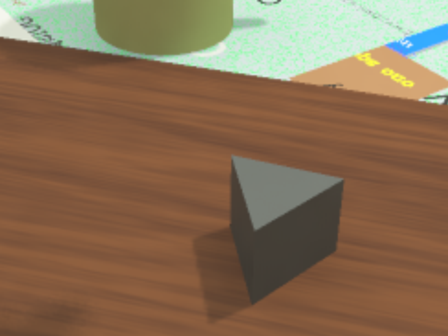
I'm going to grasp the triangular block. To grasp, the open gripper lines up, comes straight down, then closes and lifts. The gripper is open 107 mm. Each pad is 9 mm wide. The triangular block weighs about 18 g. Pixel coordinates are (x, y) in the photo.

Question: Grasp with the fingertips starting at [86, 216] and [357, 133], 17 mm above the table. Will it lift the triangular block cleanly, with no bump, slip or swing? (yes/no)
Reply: no
